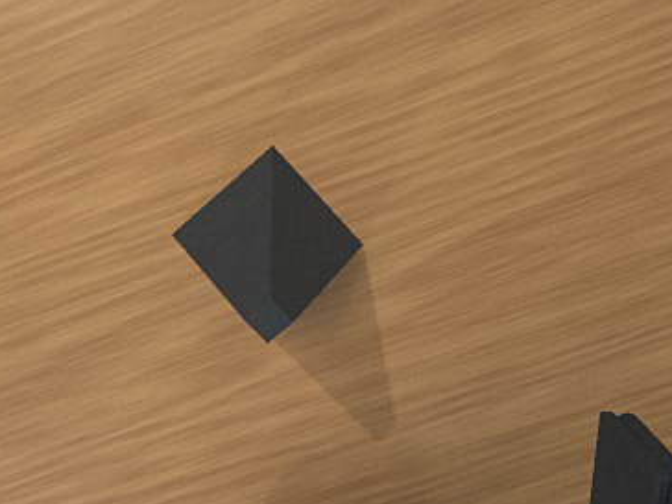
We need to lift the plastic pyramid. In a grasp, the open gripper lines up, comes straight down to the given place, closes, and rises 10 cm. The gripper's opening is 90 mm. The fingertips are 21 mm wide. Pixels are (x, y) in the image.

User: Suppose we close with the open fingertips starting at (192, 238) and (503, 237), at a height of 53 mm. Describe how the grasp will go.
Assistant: A finger catches its edge, and pushes it aside.
